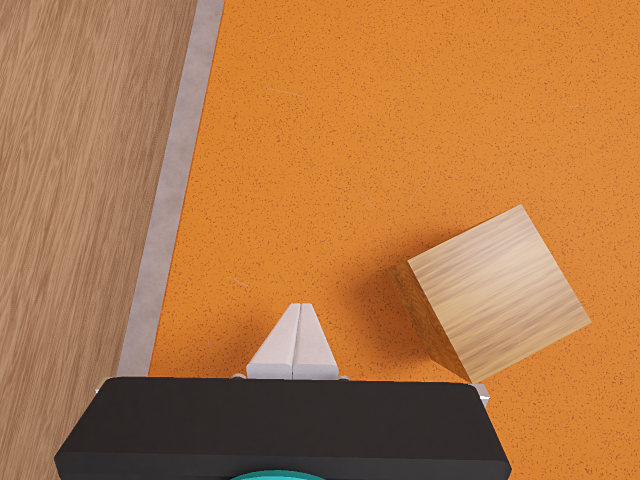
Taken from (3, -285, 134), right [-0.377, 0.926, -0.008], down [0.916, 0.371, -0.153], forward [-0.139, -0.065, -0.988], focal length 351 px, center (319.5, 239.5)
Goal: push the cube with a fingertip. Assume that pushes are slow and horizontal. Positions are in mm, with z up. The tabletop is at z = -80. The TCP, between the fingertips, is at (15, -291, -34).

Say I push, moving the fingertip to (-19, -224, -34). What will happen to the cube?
It slides along with almost no turn.

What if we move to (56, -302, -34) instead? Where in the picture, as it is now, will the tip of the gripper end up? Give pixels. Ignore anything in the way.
(246, 388)

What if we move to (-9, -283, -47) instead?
(336, 273)
